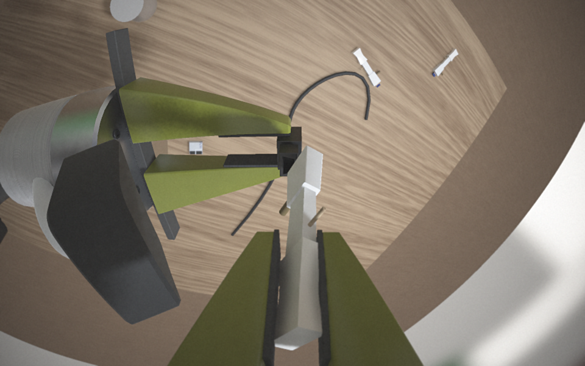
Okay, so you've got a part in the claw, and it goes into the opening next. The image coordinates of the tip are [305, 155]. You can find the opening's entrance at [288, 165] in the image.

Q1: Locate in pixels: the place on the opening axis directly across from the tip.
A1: [288, 165]
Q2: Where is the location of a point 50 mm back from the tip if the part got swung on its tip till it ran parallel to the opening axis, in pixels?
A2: [308, 252]
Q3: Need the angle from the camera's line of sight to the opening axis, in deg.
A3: 32°
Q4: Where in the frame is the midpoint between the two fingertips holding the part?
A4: [298, 242]
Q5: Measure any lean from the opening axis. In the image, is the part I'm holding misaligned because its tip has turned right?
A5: Yes
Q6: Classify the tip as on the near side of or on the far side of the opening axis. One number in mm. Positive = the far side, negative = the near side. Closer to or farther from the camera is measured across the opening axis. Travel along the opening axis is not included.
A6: -5.2
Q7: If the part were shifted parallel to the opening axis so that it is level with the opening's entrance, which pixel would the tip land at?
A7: [305, 155]
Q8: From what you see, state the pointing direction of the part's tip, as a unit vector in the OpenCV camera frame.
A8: [0.06, -0.58, 0.81]
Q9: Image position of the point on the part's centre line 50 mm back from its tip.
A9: [300, 252]
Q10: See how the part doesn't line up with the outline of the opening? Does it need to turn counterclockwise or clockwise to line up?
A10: counterclockwise
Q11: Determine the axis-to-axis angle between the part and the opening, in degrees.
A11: 2°
